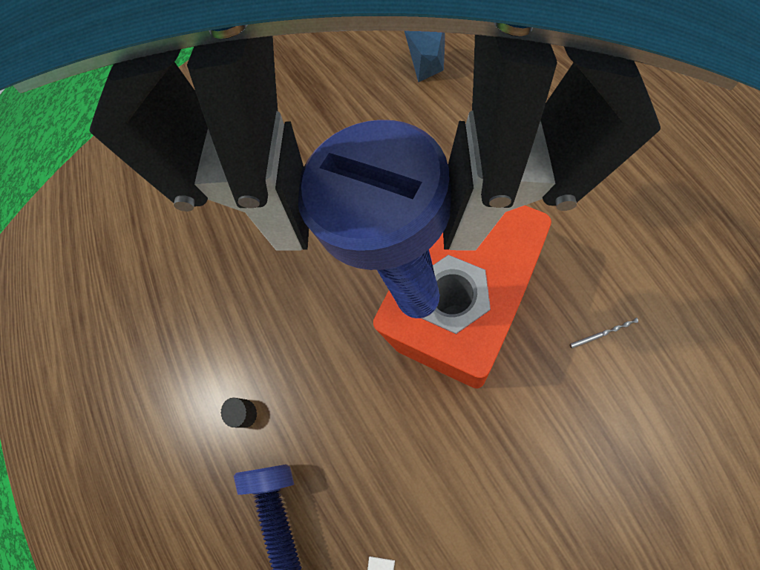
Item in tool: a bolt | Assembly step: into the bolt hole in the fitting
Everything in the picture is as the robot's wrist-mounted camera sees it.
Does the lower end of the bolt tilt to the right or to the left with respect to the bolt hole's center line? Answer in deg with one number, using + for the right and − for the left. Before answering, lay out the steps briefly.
Lower end at [418, 298]
50 mm back along its center line: [401, 256]
If it were straight, that would be at [401, 256]
The difference has a component of 0.0 px to the left
At about 2.88 px/mm, that's 0.0 / 2.88 = 0.0 mm
Its upper end leans asin(0.0 / 50) = 0° that way
Answer: 0
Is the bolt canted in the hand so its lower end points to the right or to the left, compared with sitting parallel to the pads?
right
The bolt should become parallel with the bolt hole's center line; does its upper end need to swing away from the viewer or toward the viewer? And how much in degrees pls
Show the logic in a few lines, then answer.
If it were straight, the bolt would be seen about 18° from end-on
It's seen about 18° from end-on
Its upper end leans 18 - 18 = 0°
Answer: 0°
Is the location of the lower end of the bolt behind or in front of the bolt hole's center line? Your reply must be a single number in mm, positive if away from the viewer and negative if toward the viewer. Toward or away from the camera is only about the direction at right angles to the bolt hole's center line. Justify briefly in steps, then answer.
Lower end at [418, 298], bolt hole at [452, 292]
Gap along the axis ≈ 18.6 mm
Pushed straight in, it lands at [422, 309]
Its miss has a component of 8.9 px toward the viewer
Scale that way ≈ 1.9 px/mm
Offset = 8.9 / 1.9 = 4.7 mm
Answer: -4.7
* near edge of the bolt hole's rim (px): [457, 312]
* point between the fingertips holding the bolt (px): [375, 220]
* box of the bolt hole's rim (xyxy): [431, 272, 473, 313]
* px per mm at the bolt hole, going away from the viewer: 1.9
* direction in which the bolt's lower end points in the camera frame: [0.20, 0.32, 0.93]
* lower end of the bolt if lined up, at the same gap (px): [450, 280]
